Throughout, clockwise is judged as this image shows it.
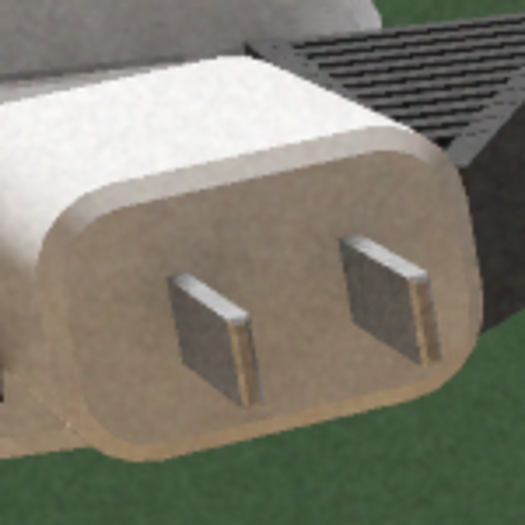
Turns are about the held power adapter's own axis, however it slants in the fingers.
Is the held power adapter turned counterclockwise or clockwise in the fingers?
Counterclockwise
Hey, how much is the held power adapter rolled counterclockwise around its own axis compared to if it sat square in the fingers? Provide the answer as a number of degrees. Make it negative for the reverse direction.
5.5
